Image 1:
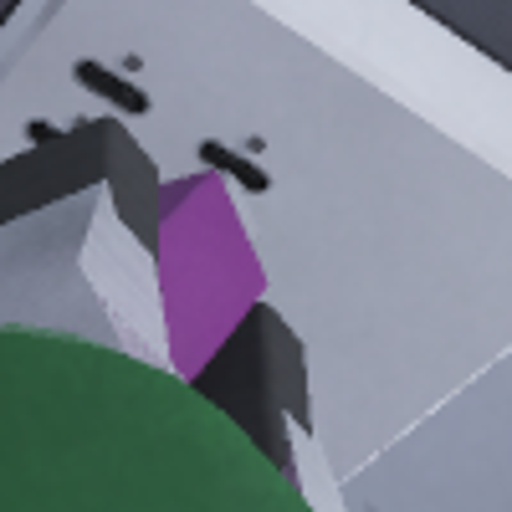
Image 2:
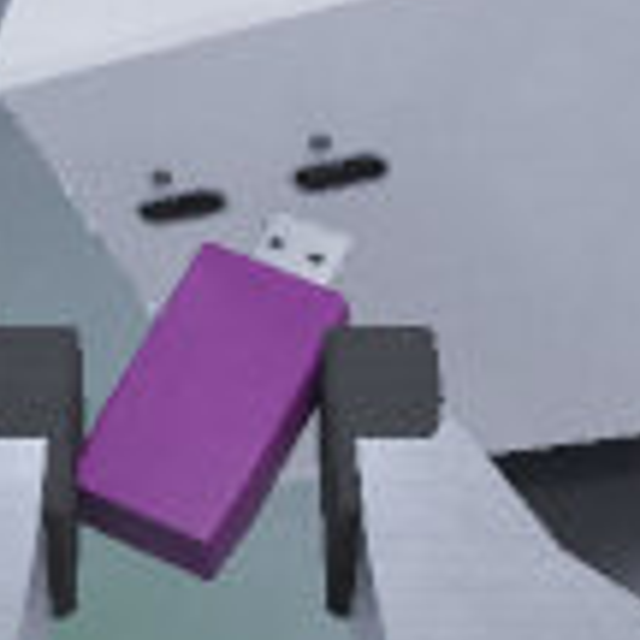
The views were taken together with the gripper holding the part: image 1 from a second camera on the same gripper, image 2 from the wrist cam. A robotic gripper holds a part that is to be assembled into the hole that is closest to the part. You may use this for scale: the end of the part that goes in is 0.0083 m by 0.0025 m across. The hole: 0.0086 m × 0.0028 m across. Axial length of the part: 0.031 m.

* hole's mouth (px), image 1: (233, 167)
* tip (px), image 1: (238, 206)
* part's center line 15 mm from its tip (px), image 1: (178, 271)
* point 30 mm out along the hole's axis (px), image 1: (192, 358)
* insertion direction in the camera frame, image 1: [0.17, -0.59, 0.79]
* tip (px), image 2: (313, 229)
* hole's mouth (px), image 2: (339, 174)
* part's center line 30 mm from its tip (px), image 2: (148, 518)
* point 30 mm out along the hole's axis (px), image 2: (290, 442)
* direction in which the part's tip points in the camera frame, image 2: [0.45, -0.76, 0.47]
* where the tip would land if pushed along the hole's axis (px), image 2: (327, 151)
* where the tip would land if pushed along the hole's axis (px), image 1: (249, 151)

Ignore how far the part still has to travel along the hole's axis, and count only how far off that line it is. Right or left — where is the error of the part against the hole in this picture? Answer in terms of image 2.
Left

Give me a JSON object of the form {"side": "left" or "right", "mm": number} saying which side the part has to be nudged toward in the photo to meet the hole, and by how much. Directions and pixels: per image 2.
{"side": "right", "mm": 1.4}

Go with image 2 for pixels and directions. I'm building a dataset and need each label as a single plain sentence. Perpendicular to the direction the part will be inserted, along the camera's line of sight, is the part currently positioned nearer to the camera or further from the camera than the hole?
It is positioned nearer to the camera.

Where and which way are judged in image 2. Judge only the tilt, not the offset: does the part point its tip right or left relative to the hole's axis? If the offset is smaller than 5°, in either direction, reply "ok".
right

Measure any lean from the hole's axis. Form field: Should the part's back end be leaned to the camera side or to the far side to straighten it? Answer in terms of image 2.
The back end should be leaned 10° to the camera side.

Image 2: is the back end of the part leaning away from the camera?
yes

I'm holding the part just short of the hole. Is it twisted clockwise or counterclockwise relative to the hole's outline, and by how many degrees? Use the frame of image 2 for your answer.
Clockwise, 26 degrees.

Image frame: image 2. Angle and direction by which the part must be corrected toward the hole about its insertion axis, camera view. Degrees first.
26° counterclockwise

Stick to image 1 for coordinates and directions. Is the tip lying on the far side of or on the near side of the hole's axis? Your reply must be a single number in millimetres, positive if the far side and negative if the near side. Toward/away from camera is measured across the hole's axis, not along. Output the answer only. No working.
-2.5
